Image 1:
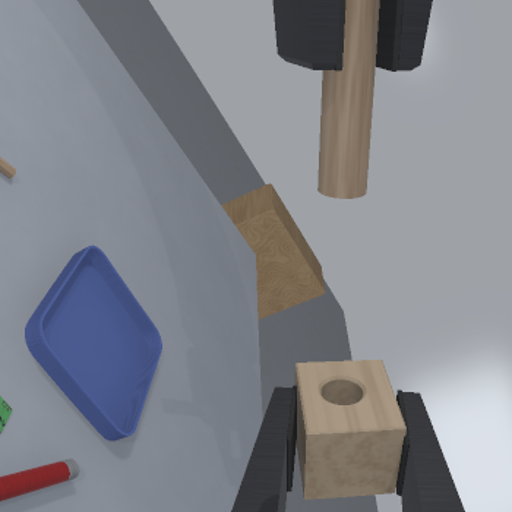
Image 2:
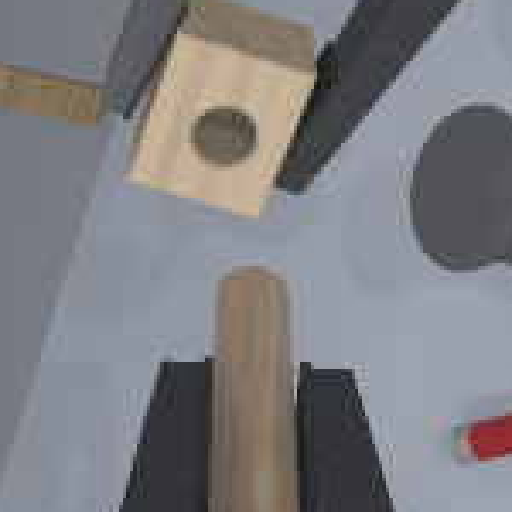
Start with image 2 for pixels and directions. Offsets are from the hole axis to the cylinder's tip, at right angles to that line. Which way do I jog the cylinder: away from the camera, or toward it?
away
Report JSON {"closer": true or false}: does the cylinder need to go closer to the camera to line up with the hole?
{"closer": false}
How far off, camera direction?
2 mm too close to the camera.
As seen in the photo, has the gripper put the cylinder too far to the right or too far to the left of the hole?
It has put it too far to the right.
